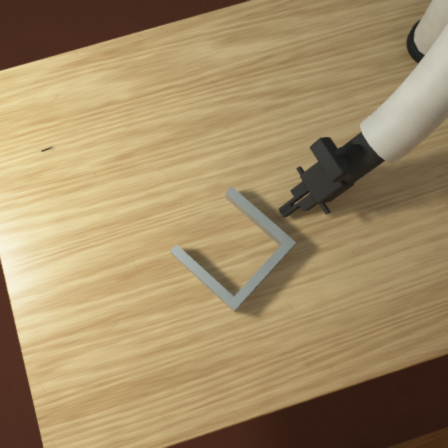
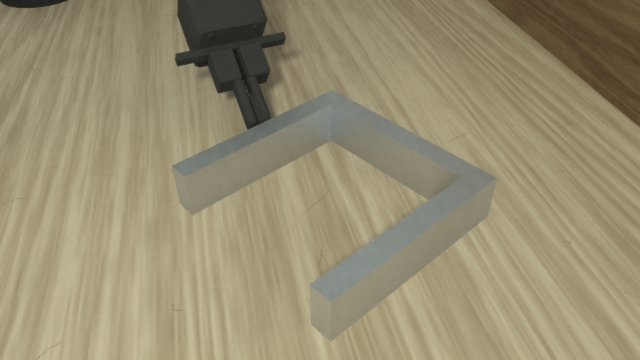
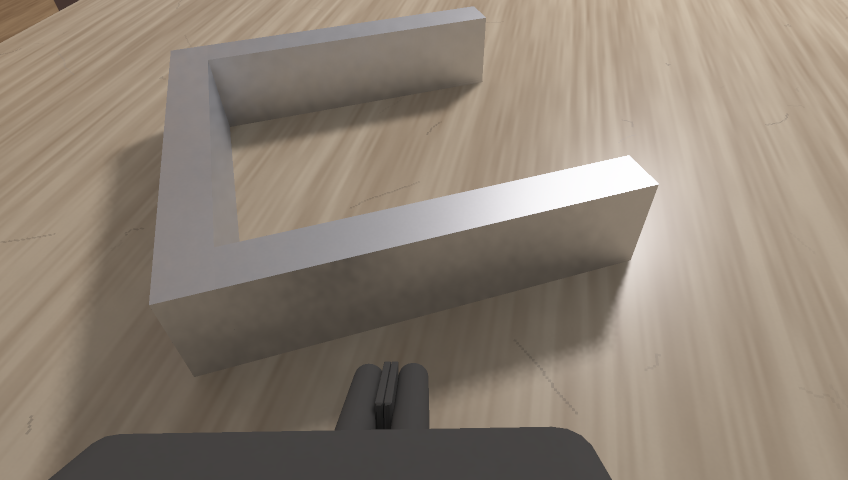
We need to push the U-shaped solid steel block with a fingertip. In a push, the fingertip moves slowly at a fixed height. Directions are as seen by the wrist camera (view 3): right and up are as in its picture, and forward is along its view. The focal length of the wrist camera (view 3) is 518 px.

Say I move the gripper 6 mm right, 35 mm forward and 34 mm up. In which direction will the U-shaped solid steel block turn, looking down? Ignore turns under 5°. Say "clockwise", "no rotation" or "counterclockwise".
counterclockwise
